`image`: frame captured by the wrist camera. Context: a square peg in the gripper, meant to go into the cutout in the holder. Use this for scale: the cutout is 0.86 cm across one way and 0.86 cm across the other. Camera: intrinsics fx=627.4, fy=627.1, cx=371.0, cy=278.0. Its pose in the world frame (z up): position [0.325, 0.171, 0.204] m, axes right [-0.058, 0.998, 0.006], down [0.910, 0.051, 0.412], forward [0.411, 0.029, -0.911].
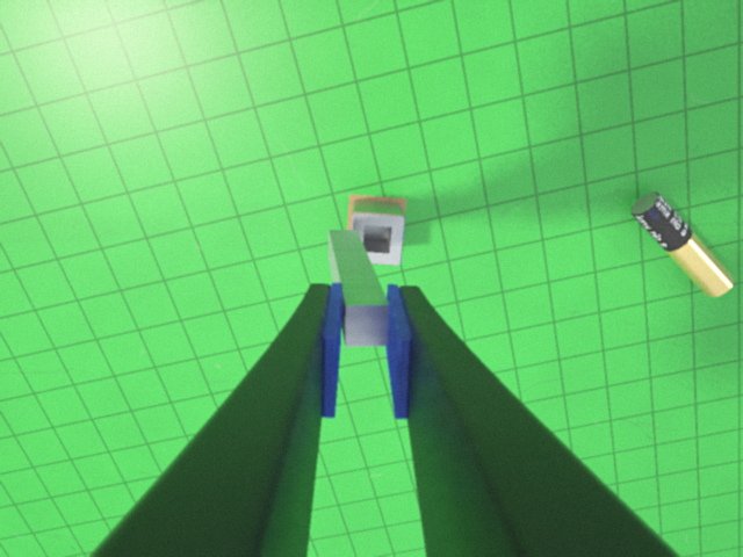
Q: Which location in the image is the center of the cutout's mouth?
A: [377, 239]

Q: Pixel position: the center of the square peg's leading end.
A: [342, 243]

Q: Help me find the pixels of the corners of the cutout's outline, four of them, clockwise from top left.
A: [364, 225], [392, 227], [389, 253], [362, 251]

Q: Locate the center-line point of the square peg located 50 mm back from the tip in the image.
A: [357, 294]

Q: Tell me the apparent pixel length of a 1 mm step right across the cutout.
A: 3.2

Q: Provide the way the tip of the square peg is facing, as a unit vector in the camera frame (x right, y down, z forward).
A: [-0.11, -0.28, 0.95]

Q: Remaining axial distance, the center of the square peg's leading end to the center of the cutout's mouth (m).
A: Hard to tell when looking along the axis: about 0.0030 to 0.0230 m. A look from the side would help.

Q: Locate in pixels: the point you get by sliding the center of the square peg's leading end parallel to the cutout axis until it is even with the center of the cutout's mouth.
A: [343, 235]

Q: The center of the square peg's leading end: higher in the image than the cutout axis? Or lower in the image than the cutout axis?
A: higher

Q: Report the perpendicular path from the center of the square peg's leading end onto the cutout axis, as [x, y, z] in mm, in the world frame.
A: [0.6, 10.5, 0.0]

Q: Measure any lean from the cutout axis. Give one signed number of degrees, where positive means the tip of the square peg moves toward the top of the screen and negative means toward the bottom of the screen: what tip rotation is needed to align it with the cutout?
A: 2

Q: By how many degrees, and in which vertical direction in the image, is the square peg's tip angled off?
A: 2° down
